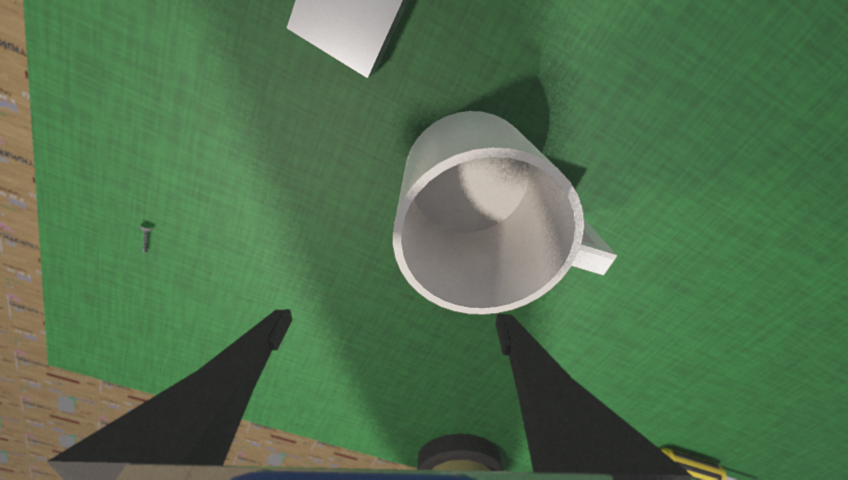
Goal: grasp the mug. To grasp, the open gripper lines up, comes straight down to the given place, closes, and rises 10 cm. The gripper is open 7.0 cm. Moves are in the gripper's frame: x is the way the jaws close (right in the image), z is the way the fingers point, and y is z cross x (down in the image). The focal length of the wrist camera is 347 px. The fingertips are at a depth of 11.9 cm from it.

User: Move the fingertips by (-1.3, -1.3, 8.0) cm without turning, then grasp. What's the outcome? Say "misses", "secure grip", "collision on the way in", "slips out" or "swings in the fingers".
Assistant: secure grip

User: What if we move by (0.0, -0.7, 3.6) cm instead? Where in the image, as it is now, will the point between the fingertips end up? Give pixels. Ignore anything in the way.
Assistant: (400, 245)

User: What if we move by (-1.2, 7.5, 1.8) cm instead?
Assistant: (375, 407)

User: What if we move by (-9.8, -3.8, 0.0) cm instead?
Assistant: (53, 209)

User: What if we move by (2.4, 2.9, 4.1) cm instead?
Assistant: (451, 304)
